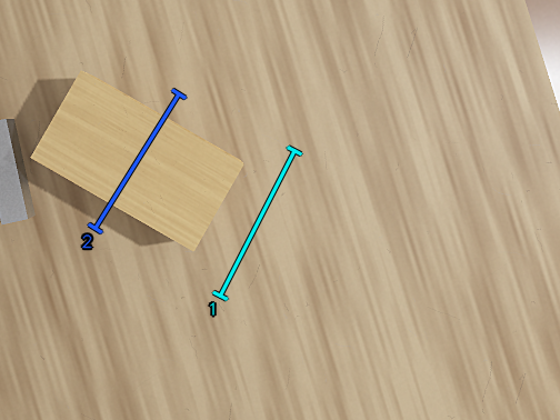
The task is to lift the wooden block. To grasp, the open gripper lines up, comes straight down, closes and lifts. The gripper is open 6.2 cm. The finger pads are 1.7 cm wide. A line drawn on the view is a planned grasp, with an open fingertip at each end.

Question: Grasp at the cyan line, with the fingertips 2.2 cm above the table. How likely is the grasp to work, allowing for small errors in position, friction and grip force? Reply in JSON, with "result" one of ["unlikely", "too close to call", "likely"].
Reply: {"result": "unlikely"}
